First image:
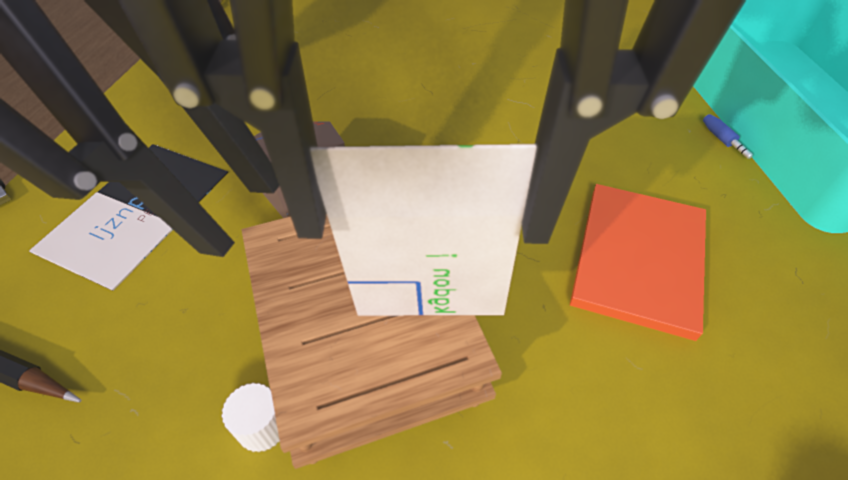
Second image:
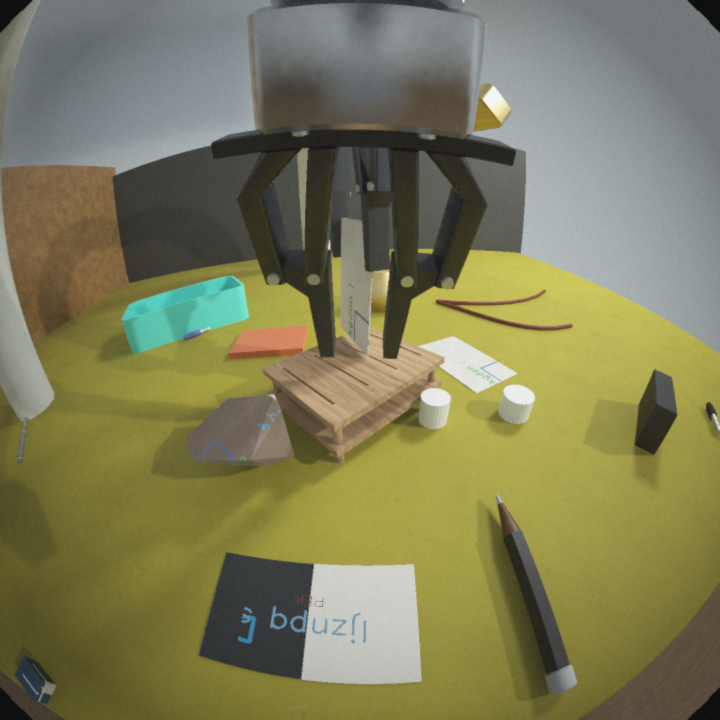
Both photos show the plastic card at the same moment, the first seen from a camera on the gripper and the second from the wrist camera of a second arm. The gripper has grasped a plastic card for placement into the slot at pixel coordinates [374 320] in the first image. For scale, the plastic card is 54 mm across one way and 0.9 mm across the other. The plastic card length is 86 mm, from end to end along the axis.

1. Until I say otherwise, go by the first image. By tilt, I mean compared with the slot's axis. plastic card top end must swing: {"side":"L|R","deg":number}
{"side":"R","deg":2}
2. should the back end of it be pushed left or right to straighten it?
right
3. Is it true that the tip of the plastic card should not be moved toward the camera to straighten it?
No
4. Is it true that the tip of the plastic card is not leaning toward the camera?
Yes
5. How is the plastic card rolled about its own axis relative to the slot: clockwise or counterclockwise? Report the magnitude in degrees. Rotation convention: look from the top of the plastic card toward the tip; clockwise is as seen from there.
20 degrees clockwise
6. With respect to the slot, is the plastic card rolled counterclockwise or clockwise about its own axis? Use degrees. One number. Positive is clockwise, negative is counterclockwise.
20
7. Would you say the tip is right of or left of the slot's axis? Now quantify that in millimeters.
20.9 mm right
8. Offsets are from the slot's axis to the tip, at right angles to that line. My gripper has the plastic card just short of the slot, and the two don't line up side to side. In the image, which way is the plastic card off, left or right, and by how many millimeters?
Right, 20.9 mm
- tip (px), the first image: (430, 314)
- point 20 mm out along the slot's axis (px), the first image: (370, 291)
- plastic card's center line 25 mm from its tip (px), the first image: (428, 279)
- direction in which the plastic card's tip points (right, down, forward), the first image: [0.03, 0.57, 0.82]
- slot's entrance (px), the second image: (366, 354)
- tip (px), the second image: (352, 340)
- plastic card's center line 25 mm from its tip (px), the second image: (353, 308)
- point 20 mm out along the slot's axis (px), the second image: (365, 327)
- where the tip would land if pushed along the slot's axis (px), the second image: (353, 342)
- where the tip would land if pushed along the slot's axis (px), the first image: (430, 317)
